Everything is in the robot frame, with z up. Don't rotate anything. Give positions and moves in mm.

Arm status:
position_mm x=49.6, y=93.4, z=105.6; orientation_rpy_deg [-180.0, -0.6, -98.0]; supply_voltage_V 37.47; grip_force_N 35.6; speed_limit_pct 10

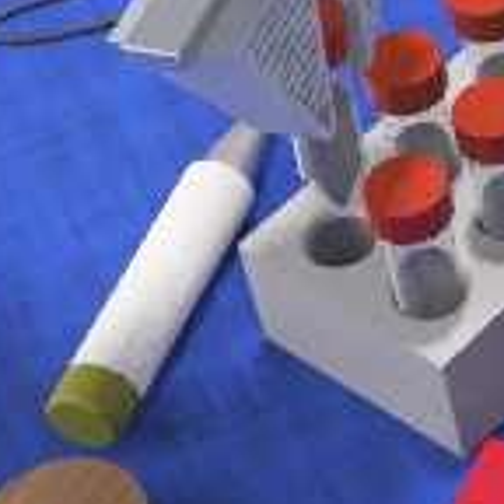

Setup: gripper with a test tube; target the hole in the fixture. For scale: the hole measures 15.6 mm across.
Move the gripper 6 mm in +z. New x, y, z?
x=49.6, y=93.4, z=111.6
